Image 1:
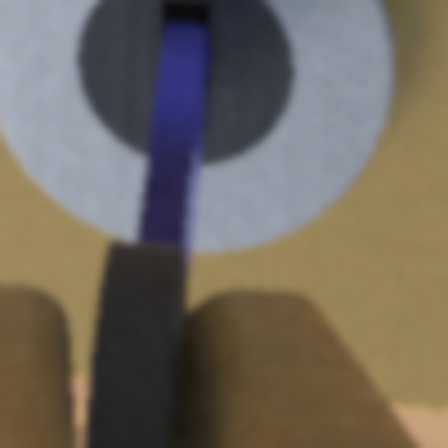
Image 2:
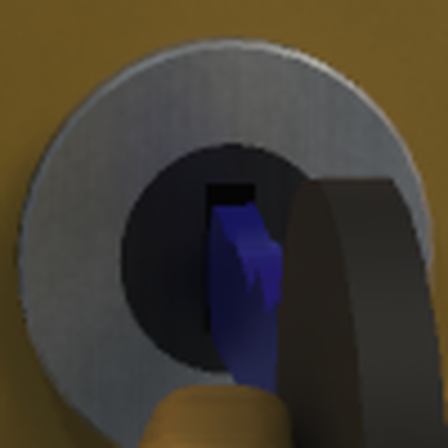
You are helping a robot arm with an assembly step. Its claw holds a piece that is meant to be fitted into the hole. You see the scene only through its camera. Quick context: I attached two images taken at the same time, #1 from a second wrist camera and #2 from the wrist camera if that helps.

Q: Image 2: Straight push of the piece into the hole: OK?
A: Yes. It's lined up and straight, so push it straight in.
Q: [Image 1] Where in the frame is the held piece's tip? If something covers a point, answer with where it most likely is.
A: x=187, y=65
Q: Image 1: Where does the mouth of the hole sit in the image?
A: x=185, y=65
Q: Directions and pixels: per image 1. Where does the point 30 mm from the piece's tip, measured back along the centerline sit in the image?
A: x=156, y=327
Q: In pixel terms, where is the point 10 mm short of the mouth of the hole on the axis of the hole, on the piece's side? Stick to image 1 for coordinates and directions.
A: x=175, y=141
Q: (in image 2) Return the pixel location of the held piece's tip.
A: x=227, y=260
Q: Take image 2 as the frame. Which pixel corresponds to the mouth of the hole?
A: x=229, y=257
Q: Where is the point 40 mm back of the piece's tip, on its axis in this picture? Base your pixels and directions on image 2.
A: x=330, y=421
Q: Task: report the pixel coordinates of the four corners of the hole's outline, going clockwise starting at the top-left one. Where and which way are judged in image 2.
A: x=205, y=184, x=255, y=183, x=253, y=331, x=203, y=332
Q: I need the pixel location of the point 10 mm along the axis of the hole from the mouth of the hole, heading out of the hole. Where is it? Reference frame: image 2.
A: x=251, y=290
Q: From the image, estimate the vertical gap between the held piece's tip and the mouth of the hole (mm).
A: 0.2 mm
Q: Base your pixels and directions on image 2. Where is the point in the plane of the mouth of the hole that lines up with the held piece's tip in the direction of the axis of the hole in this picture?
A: x=227, y=260
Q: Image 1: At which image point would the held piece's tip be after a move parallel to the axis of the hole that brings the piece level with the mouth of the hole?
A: x=187, y=63
